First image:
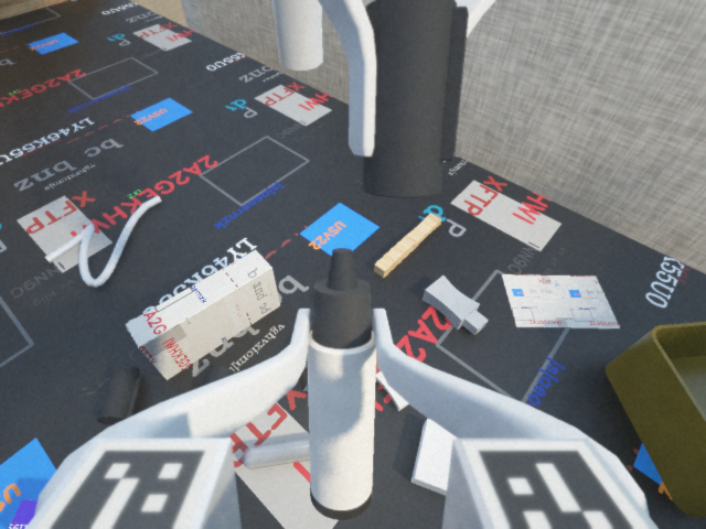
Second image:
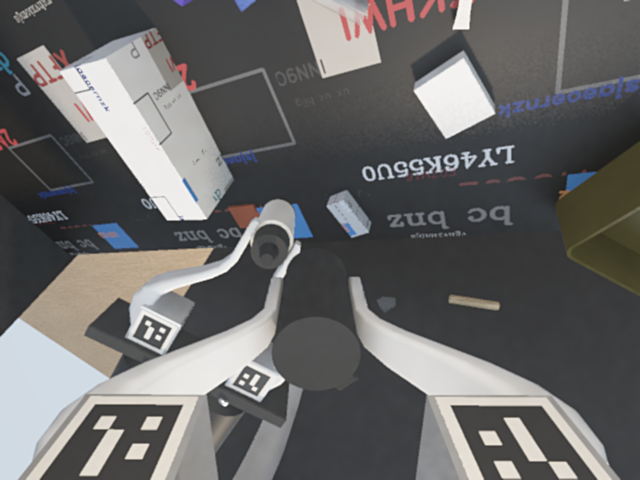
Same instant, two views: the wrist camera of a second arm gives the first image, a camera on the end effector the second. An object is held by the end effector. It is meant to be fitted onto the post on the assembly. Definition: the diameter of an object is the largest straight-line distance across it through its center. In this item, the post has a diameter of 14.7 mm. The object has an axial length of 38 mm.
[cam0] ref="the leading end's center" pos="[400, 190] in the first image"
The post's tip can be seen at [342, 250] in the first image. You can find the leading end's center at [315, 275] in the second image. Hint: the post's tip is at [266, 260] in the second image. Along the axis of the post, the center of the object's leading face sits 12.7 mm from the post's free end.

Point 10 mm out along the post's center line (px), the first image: [342, 206]
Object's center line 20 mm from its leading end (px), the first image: [405, 100]
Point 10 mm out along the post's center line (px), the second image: [264, 270]
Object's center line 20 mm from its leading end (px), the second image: [315, 310]
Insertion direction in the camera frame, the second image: [-0.03, -0.29, 0.96]
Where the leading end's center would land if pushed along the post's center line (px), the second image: [314, 261]
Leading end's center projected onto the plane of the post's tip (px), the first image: [398, 242]

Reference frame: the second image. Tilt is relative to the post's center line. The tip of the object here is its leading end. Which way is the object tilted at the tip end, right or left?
Right

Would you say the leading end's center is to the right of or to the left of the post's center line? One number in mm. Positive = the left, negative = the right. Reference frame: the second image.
-16

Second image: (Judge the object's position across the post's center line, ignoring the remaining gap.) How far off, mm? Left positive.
-16 mm

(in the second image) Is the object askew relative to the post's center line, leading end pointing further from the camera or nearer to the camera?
Nearer
